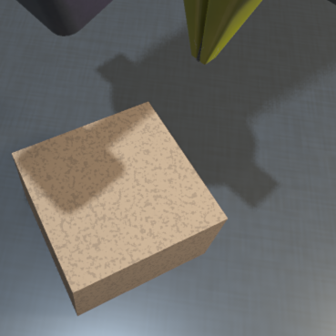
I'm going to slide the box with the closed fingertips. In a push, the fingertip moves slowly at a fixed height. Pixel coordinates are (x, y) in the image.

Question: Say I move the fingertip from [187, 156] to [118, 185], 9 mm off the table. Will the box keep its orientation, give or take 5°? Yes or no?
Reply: No
